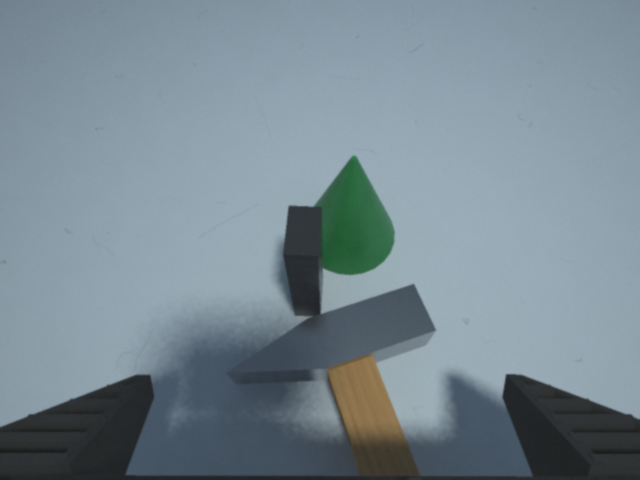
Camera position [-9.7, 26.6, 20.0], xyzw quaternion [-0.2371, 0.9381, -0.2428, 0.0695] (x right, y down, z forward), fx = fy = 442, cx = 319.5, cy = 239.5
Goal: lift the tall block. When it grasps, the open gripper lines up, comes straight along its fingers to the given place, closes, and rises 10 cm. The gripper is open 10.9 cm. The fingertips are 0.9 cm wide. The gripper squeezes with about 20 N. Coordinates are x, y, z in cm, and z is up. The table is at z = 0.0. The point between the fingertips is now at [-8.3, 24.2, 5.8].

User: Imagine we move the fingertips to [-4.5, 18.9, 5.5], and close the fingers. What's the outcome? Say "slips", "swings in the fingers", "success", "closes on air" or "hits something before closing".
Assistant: success

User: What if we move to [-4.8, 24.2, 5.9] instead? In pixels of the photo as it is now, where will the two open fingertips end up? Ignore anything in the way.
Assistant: [68, 333] and [399, 332]

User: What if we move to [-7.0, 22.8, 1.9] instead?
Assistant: [180, 357] and [448, 357]
